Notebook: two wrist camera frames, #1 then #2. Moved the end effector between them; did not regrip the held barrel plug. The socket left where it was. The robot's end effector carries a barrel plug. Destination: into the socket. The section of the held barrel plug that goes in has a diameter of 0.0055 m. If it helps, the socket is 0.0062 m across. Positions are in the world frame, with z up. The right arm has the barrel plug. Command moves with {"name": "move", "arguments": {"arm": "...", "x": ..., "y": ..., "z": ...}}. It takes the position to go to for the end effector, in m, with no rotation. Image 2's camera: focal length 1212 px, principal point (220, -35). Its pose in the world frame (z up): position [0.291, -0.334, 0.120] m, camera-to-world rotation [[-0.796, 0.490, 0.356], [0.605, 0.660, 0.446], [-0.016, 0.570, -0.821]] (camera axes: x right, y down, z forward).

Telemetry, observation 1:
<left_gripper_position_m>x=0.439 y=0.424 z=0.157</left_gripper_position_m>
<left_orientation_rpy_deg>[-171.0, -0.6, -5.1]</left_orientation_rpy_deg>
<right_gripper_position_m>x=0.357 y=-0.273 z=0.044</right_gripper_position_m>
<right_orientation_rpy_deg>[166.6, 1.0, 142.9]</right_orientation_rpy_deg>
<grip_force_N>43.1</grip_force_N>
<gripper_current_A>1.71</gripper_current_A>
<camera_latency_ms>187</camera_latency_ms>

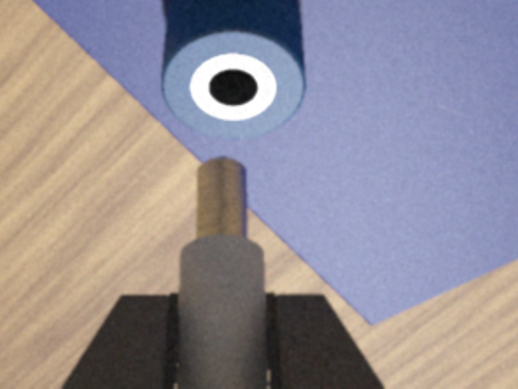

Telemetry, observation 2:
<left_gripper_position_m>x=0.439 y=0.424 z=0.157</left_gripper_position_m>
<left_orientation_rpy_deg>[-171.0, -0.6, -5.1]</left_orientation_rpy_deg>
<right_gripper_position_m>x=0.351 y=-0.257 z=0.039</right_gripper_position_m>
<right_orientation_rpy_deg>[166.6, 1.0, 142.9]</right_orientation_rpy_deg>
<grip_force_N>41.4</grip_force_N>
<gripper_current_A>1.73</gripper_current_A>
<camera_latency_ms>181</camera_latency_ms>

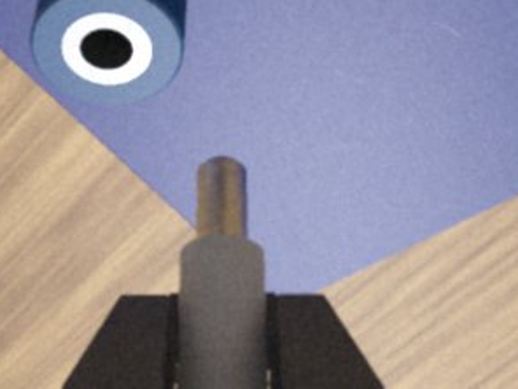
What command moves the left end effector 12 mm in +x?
{"name": "move", "arguments": {"arm": "left", "x": 0.451, "y": 0.424, "z": 0.157}}
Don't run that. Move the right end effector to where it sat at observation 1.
{"name": "move", "arguments": {"arm": "right", "x": 0.357, "y": -0.273, "z": 0.044}}
